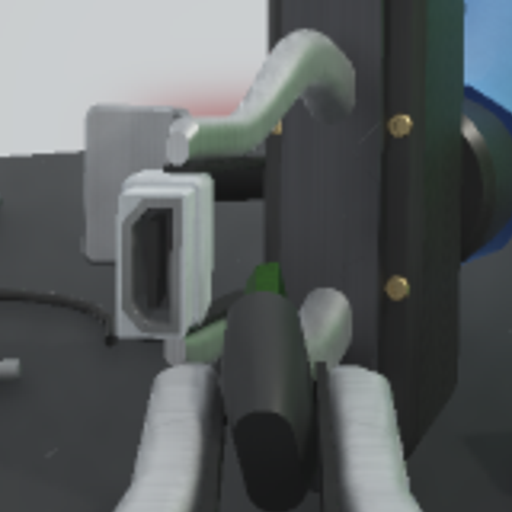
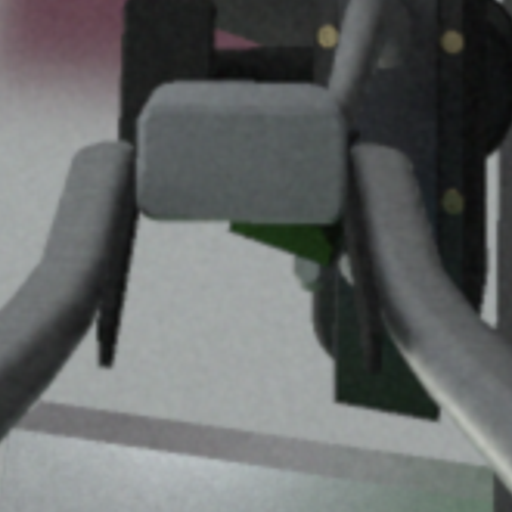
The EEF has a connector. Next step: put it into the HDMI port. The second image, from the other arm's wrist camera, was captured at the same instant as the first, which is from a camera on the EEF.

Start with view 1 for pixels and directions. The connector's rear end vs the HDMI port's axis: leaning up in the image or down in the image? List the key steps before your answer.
Tip at (272, 313)
20 mm back along its center line: (270, 418)
If it were straight, that would be at (269, 358)
The difference has a component of 63.1 px down in the image
At about 9.84 px/mm, that's 63.1 / 9.84 = 6.4 mm
Its rear end leans asin(6.4 / 20) = 19° that way, so its tip points up in the image
Answer: down

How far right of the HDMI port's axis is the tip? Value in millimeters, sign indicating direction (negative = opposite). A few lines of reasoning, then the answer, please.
Tip at (272, 313), HDMI port at (151, 266)
Gap along the axis ≈ 2.3 mm
Pushed straight in, it lands at (272, 309)
Its miss has a component of 120.7 px right
Scale that way ≈ 7.96 px/mm
Offset = 120.7 / 7.96 = 15.2 mm
Answer: +15.2

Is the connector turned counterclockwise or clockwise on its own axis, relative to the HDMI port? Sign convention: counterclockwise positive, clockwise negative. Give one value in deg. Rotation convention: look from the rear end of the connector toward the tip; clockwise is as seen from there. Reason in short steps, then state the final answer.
Across its tip, its midline runs from (254, 316) to (290, 310)
Matched to the HDMI port, that would run from (253, 313) to (290, 313)
So it's rolled about 12° counterclockwise
Answer: +12

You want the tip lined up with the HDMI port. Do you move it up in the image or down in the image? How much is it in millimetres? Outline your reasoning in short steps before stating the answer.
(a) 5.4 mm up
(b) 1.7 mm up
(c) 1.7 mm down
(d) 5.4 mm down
Tip at (272, 313), HDMI port at (151, 266)
Gap along the axis ≈ 2.3 mm
Pushed straight in, it lands at (272, 309)
Its miss has a component of 42.6 px down in the image
Scale that way ≈ 7.95 px/mm
Offset = 42.6 / 7.95 = 5.4 mm
Answer: a
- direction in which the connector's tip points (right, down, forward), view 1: [0.02, -0.34, 0.94]
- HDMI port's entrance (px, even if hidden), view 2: (242, 117)
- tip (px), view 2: (280, 233)
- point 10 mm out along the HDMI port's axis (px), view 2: (242, 102)
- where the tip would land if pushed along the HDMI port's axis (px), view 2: (281, 239)
